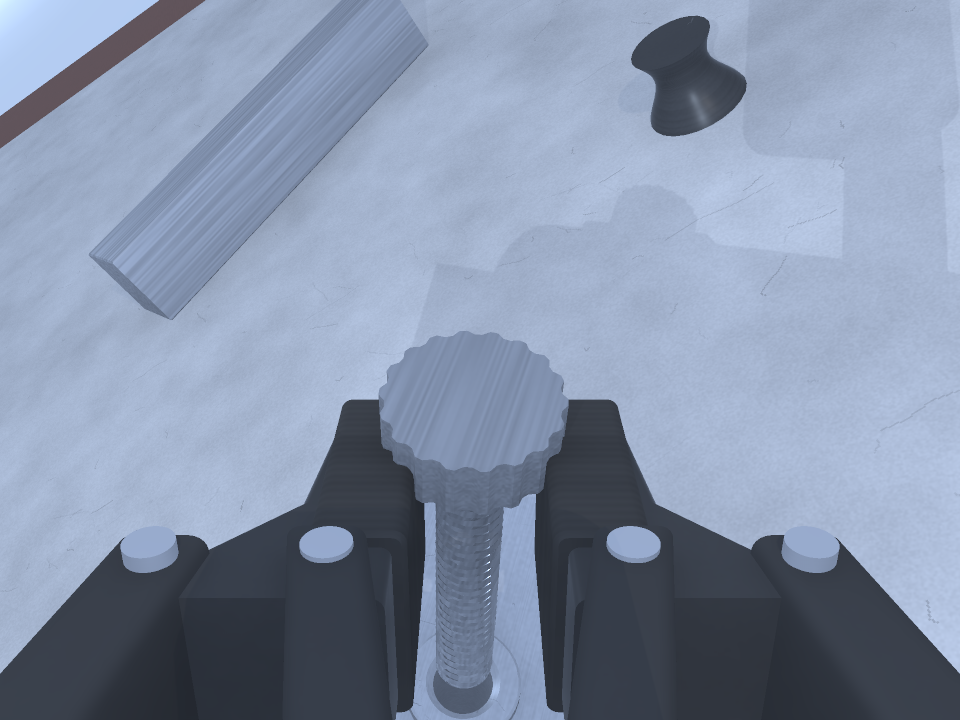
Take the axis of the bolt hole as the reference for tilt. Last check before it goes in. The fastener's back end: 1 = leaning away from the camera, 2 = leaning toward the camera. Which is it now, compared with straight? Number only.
1
